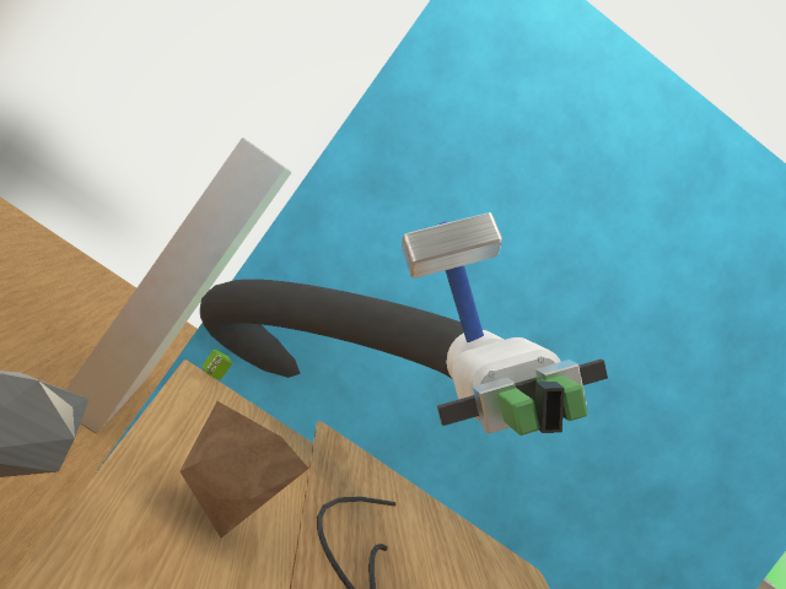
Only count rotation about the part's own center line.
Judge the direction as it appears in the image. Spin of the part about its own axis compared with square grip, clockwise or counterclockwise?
clockwise
